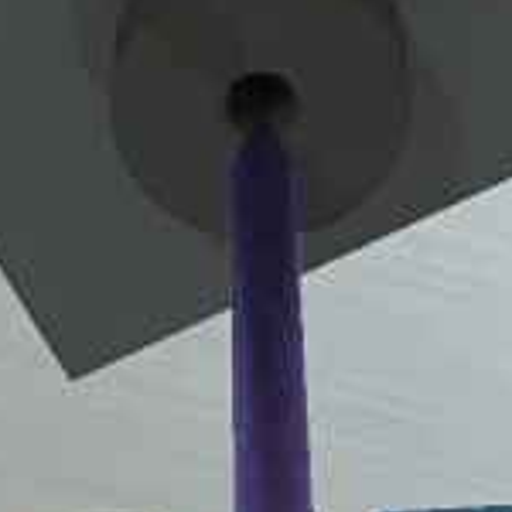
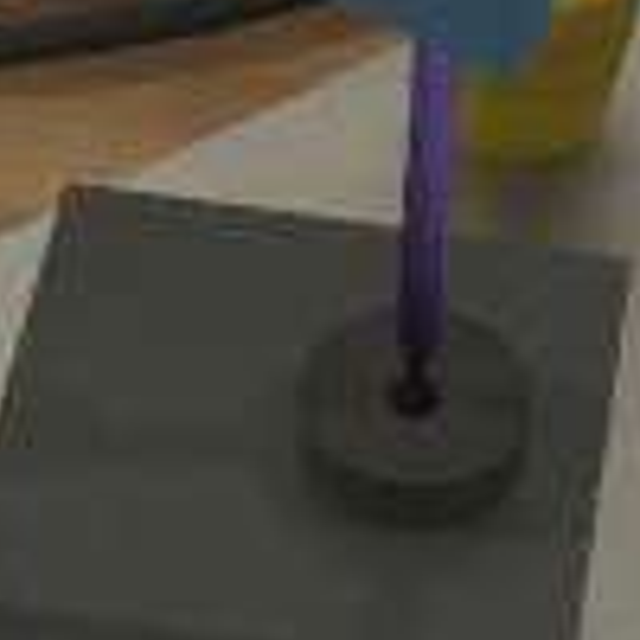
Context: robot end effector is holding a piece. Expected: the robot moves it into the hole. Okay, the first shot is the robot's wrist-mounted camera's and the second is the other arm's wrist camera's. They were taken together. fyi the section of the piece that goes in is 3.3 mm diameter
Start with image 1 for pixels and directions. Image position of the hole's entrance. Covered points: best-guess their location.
(261, 108)
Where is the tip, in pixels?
(260, 120)
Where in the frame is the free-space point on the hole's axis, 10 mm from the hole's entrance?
(264, 217)
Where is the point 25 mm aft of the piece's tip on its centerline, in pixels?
(271, 438)
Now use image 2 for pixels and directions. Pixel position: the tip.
(414, 380)
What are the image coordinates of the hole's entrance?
(415, 393)
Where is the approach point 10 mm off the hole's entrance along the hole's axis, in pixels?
(422, 298)
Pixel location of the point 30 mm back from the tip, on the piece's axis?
(437, 74)
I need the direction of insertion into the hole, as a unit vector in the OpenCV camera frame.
[0.01, 0.68, 0.73]
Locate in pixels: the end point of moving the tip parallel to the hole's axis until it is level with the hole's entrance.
(413, 392)
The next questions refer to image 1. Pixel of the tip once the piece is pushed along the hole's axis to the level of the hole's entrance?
(260, 107)
